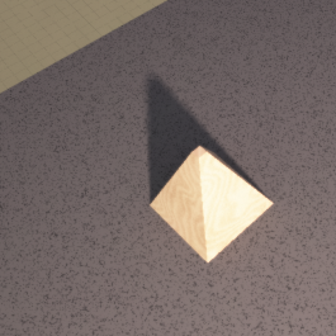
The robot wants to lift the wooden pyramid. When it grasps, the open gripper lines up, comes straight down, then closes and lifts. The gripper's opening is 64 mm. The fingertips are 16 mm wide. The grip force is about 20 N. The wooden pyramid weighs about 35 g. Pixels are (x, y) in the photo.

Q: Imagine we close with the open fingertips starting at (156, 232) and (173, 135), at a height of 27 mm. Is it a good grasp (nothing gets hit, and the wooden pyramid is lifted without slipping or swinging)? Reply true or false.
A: false
